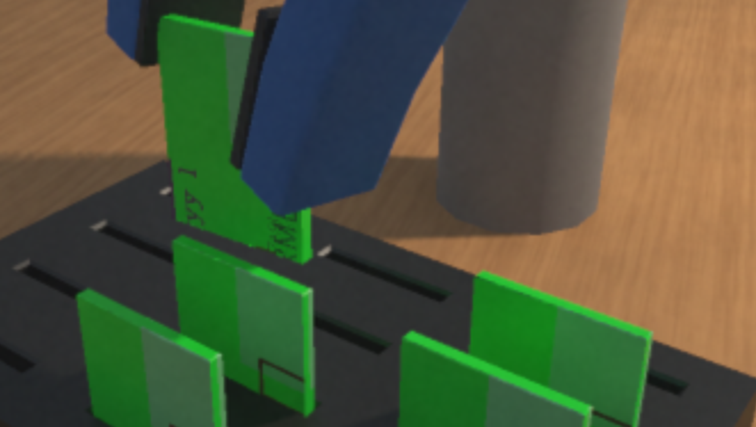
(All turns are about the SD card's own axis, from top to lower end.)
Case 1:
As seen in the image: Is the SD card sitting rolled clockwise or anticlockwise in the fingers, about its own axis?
Anticlockwise
